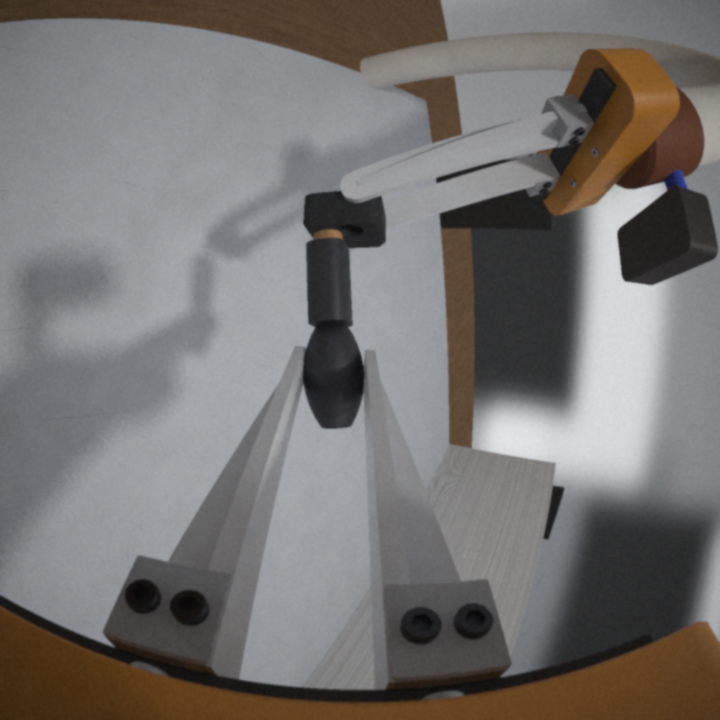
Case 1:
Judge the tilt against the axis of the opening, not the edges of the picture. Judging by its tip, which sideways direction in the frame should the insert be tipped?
Right
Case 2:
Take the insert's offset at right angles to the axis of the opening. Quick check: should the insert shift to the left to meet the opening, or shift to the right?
It should shift to the right.
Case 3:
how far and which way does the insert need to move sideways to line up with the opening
9 mm right
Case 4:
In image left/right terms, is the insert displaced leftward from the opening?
Yes
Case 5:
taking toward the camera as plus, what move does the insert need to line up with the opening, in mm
-18 mm
